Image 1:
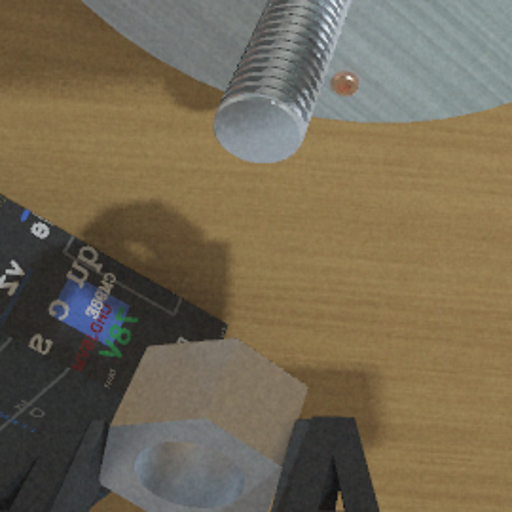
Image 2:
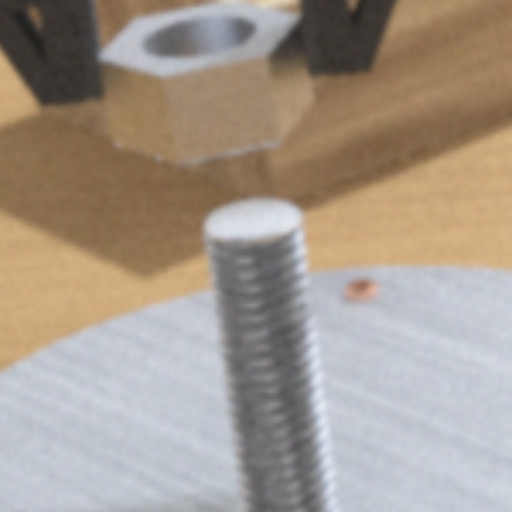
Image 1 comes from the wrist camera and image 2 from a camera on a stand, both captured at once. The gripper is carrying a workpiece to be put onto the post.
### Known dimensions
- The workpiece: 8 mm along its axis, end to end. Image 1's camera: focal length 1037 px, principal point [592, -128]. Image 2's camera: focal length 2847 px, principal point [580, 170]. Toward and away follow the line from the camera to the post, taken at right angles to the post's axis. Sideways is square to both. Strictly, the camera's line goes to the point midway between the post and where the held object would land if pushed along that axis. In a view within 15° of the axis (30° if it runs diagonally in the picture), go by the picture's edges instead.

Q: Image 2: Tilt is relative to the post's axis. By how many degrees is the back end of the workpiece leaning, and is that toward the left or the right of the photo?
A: 2°, toward the left.
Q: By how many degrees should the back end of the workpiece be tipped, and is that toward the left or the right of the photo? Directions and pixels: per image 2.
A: 2°, toward the right.
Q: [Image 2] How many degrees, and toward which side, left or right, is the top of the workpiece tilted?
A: 2 degrees, left
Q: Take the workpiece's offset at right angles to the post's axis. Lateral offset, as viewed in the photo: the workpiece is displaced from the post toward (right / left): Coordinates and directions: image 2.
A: Left
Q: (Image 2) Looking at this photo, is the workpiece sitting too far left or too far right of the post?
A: It's sitting too far left.
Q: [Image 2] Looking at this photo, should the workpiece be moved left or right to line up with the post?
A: It should be moved right.
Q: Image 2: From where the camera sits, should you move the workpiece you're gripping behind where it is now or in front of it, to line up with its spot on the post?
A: Behind
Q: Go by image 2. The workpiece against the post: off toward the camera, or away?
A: toward the camera
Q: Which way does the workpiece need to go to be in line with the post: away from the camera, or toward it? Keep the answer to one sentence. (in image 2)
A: It needs to go away from the camera.
